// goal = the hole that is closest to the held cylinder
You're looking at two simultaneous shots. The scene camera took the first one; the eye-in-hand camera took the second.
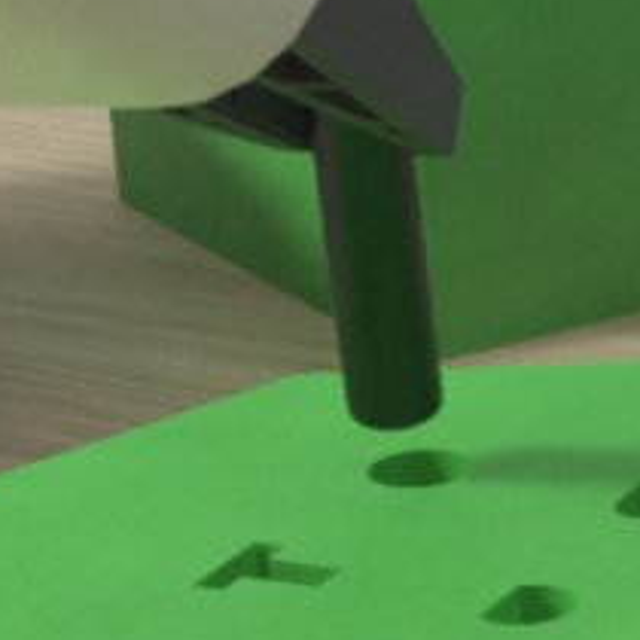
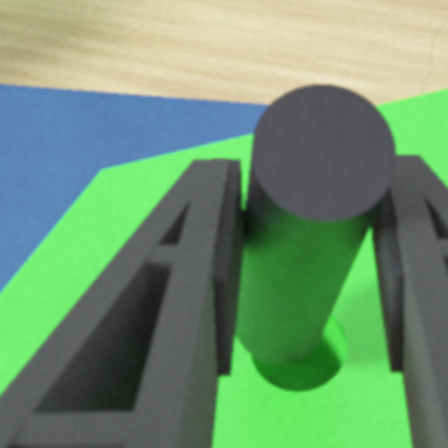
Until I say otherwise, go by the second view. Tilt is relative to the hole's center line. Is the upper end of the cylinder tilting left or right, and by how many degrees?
Right, 5 degrees
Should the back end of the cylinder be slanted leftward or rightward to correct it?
It should be slanted leftward.
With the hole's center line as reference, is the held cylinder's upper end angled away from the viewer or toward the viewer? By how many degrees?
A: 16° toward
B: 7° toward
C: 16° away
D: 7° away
A
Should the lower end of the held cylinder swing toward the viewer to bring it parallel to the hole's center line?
Yes
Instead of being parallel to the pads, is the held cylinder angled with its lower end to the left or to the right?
Left
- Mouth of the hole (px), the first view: [420, 468]
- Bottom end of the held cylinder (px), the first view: [395, 401]
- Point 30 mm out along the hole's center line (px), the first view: [402, 266]
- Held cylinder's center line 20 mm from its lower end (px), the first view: [380, 285]
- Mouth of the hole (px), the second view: [298, 345]
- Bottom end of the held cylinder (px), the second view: [278, 317]
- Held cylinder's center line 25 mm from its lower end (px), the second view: [290, 273]
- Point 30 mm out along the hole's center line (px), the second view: [294, 240]
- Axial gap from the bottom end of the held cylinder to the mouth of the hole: 1.0 cm
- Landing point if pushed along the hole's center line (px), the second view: [280, 349]
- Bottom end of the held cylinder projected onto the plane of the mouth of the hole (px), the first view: [401, 468]
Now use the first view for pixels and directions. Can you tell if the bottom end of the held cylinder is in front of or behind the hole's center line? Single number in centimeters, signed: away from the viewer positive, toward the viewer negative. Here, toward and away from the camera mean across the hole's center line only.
0.1
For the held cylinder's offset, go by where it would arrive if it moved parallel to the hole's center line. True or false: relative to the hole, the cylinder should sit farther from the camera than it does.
False
